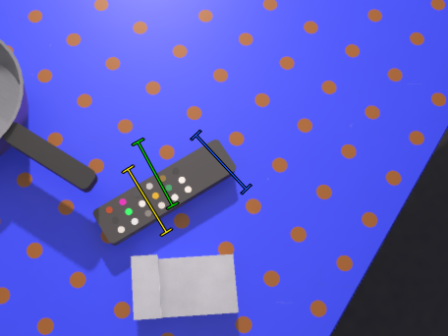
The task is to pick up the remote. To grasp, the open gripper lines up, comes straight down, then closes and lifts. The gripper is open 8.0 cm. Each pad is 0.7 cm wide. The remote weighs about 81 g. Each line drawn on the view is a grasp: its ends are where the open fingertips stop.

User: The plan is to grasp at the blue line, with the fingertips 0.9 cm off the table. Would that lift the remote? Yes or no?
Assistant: Yes
